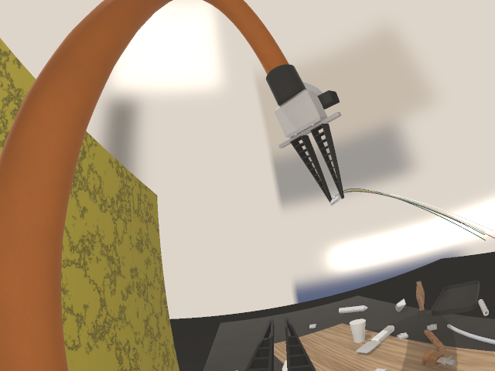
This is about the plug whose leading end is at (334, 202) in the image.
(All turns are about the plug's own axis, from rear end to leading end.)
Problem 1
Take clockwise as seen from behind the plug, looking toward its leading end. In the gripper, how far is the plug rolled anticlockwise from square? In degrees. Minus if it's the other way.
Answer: -16
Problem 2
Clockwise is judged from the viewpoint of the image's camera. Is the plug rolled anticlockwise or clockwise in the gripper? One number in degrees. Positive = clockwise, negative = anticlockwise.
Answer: -16
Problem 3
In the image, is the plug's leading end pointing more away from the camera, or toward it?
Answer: toward
